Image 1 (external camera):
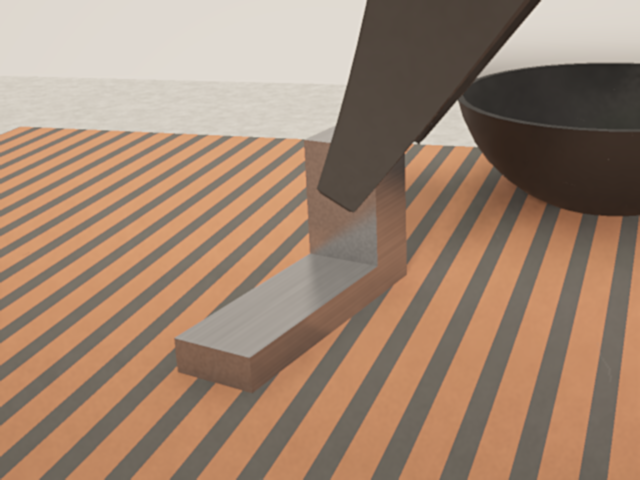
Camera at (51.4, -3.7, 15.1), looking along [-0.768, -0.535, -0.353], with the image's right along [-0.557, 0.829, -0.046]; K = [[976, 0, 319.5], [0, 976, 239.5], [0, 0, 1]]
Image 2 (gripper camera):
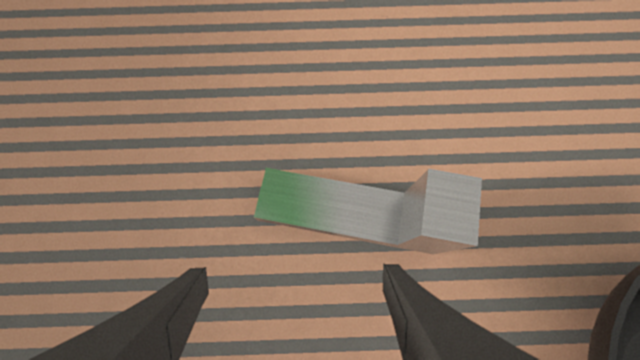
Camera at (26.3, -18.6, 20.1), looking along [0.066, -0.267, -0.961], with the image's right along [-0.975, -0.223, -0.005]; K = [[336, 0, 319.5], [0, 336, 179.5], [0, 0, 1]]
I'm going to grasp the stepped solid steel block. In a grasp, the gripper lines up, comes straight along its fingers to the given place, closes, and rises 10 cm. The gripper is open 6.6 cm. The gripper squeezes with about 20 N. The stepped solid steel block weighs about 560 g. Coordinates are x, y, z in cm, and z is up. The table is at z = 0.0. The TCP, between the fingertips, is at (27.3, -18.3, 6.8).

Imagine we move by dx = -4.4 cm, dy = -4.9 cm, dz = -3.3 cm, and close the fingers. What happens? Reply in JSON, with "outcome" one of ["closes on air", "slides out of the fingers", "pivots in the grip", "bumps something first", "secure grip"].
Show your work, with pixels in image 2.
Open fingertips: (343, 201) and (475, 198)
Their height above the table: 3.5 cm
Way in: clear.
The fingers overlap it by 3.0 cm from their tips.
Width at the pads: 2.7 cm
Once gripped, the pads press on it head-on.
Weight: about 560 g
Center of mass: (384, 212)
The pads can hold that.
Answer: {"outcome": "secure grip"}

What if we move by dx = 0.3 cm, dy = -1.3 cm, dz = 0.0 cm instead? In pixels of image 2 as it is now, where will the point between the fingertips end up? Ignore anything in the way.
(295, 243)

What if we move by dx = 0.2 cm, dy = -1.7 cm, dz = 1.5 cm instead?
(296, 229)

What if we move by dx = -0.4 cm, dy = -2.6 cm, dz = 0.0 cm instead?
(321, 213)

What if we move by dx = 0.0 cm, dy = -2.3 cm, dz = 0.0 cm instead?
(309, 219)

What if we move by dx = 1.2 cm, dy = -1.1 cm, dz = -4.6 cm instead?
(284, 250)

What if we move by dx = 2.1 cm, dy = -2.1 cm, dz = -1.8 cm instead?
(263, 220)

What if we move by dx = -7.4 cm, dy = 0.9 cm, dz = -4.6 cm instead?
(445, 331)
